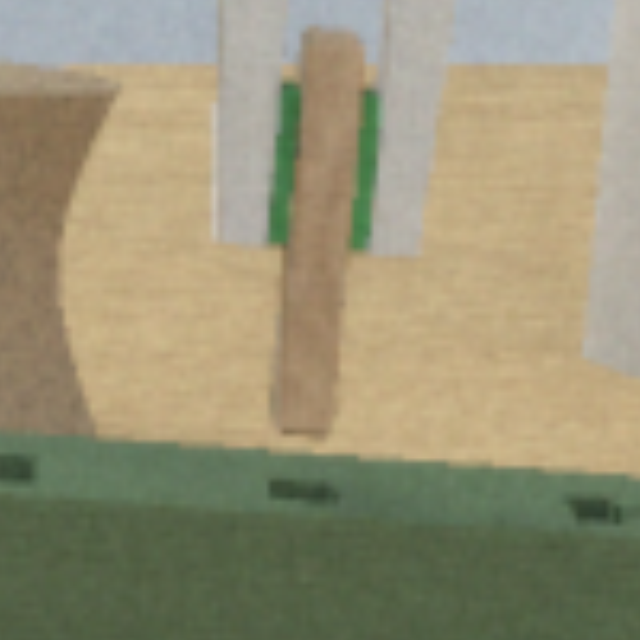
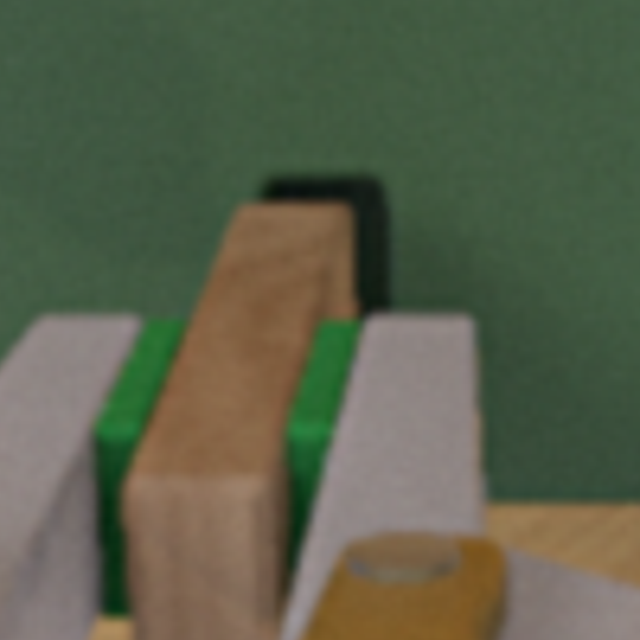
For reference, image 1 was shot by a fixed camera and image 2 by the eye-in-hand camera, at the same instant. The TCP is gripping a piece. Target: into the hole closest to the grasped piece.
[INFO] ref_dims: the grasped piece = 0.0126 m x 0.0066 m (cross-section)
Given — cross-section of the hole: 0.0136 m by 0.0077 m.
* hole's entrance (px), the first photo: (303, 488)
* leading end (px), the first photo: (300, 426)
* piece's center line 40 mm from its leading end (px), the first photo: (330, 80)
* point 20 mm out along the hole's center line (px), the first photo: (318, 316)
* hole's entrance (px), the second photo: (325, 287)
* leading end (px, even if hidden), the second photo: (297, 305)
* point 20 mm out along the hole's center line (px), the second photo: (293, 389)
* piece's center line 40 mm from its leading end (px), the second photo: (214, 567)
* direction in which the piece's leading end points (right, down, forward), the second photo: [0.00, -0.31, 0.95]
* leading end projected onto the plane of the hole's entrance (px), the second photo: (309, 272)
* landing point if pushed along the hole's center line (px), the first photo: (294, 486)
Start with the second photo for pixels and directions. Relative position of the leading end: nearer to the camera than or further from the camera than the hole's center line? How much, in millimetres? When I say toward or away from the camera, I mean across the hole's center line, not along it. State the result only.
nearer, 0.6 mm
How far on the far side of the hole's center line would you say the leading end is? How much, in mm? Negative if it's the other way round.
-0.6
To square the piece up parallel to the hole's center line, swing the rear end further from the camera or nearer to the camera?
nearer
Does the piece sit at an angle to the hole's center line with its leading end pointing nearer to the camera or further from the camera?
nearer
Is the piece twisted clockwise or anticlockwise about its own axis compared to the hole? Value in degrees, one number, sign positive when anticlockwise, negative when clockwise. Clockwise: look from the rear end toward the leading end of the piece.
0
